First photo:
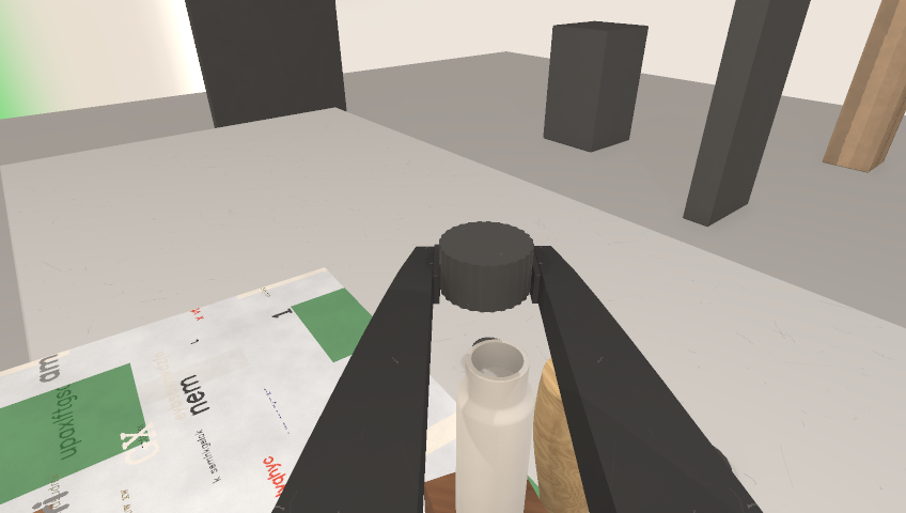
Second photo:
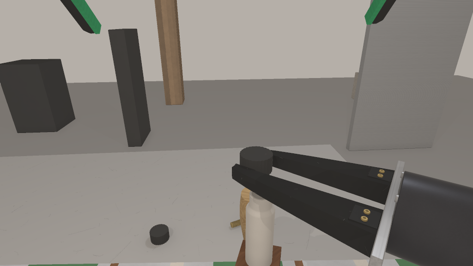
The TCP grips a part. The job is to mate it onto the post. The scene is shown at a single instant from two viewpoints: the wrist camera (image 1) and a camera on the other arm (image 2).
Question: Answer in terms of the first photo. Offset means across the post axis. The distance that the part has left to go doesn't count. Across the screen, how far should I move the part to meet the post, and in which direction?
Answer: 5.4 mm to the right
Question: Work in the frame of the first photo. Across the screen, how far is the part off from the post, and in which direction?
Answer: 5.4 mm to the left
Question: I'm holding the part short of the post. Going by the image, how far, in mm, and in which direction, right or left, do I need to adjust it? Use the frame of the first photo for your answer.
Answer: 5.4 mm, right
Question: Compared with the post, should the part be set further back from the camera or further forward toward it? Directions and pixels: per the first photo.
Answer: Further forward
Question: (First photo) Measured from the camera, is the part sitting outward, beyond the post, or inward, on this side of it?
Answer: Outward
